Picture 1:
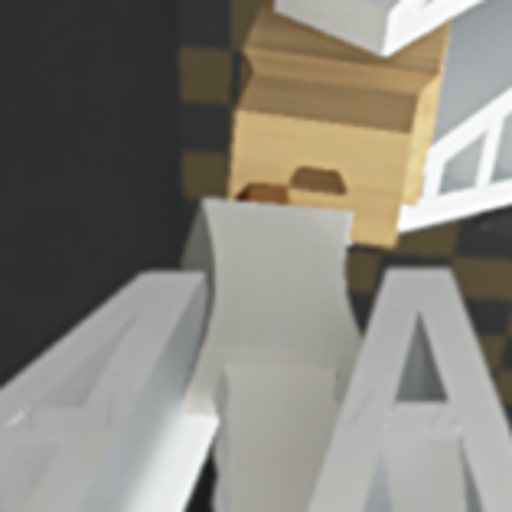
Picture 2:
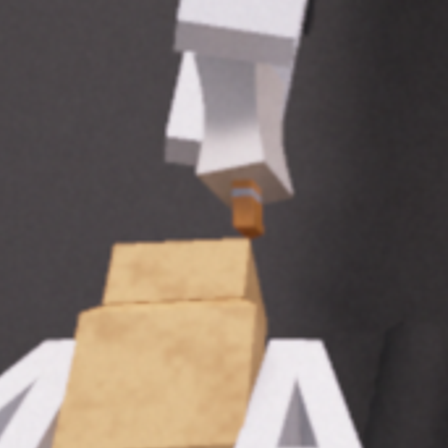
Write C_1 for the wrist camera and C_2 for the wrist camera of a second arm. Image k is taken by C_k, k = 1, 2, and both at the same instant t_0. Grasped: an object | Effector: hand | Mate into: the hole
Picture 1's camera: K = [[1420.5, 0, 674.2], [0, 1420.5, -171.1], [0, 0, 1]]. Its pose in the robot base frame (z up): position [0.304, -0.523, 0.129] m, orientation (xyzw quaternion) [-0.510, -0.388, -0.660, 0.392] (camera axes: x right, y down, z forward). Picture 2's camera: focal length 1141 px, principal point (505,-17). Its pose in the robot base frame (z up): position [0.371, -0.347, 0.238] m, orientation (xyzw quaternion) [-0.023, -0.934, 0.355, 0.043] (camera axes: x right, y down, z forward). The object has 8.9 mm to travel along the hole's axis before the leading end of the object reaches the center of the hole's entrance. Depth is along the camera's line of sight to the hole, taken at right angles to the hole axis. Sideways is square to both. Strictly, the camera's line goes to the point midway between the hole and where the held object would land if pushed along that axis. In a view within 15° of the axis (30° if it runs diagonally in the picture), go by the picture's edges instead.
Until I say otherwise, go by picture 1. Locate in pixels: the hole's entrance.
(317,180)

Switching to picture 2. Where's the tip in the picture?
(249,232)

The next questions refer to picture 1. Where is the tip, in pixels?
(265,192)

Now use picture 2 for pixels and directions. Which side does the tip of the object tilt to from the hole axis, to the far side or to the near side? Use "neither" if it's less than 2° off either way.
Far side

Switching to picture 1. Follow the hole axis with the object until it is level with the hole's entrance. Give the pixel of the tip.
(286,134)

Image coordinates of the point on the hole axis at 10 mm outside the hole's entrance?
(297,247)

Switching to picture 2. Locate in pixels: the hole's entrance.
(194,285)

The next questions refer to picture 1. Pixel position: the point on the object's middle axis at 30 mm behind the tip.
(281,486)

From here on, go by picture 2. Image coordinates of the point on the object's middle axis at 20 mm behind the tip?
(240,78)

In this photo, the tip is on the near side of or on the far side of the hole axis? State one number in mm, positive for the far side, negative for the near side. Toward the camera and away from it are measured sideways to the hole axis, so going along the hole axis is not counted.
2.5

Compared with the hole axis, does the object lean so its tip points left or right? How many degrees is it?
Right, 9°

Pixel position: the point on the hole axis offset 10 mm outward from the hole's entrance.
(204,208)

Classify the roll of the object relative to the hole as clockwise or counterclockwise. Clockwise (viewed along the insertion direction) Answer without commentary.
Clockwise

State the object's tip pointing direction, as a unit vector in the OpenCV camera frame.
[0.17, 0.85, -0.50]

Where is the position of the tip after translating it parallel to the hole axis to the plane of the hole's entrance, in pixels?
(243,300)

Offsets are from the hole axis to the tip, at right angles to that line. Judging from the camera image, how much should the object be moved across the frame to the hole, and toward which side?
5.3 mm toward the left

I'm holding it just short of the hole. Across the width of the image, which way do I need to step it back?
To the left.

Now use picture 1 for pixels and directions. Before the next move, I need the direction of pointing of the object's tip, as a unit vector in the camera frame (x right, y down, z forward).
[-0.27, -0.50, 0.82]

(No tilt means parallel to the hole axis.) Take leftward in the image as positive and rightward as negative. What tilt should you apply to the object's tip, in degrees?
-16°
